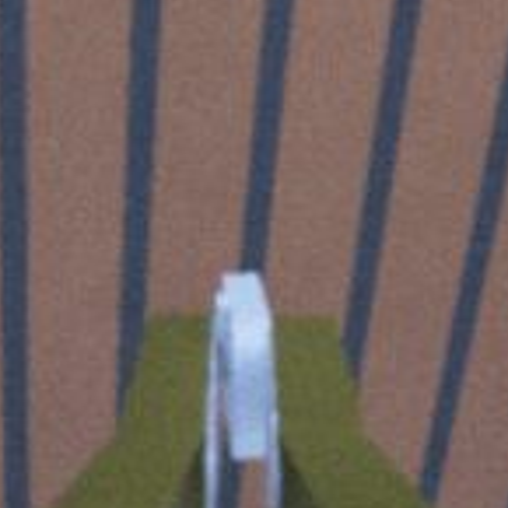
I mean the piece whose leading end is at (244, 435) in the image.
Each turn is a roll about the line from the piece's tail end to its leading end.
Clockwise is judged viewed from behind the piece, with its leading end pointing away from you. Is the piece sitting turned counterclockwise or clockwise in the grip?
counterclockwise
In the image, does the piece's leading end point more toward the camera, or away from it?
away
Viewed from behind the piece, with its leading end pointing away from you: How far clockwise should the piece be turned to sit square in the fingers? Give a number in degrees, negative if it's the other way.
7
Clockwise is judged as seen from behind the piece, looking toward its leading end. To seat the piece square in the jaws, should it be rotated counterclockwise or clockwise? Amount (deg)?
clockwise, 7°
